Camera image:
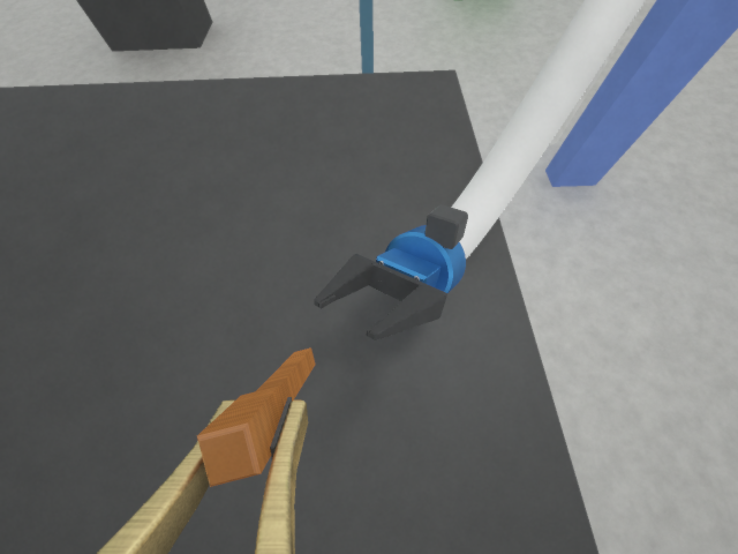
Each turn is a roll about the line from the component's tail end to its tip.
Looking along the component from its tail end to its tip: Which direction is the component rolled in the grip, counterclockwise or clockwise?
counterclockwise
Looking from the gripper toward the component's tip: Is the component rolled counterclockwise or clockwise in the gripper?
counterclockwise
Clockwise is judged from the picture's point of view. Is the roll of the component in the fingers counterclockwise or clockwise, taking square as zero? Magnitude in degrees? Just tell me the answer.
counterclockwise, 14 deg
